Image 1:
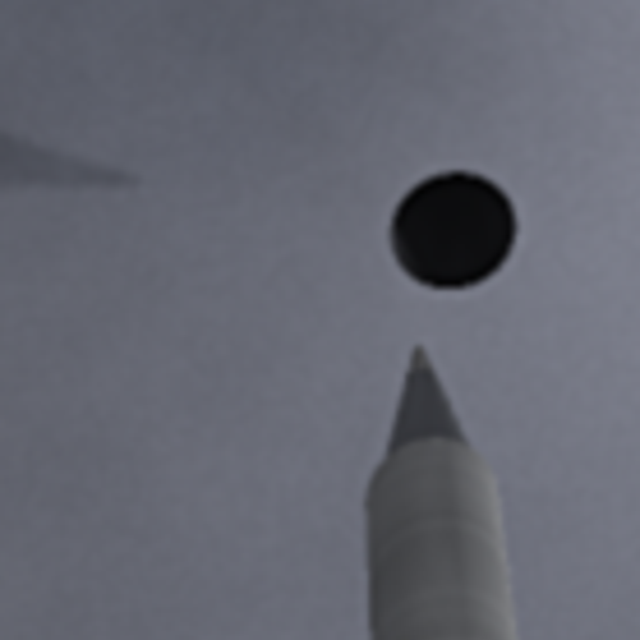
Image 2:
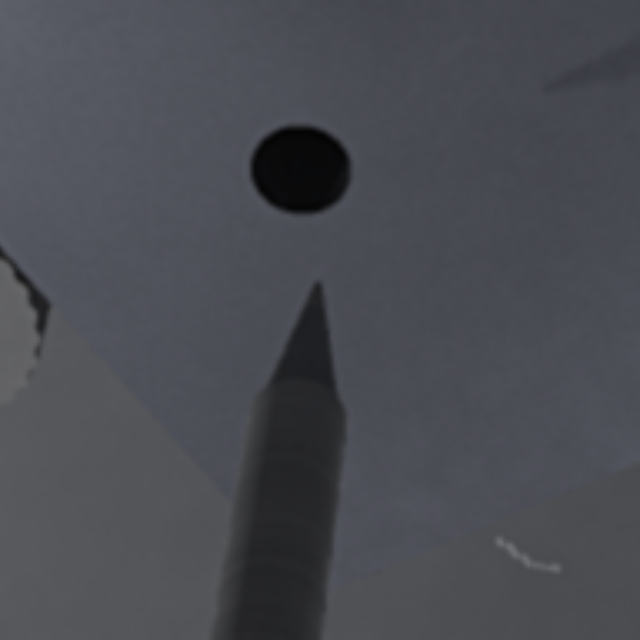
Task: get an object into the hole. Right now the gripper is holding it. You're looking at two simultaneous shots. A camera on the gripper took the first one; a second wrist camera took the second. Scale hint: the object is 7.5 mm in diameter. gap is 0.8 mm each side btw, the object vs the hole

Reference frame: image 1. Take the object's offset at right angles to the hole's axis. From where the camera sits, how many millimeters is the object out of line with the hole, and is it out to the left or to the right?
3.5 mm, to the left

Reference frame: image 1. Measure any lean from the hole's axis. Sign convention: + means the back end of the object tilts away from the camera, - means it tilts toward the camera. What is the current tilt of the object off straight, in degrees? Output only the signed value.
+2
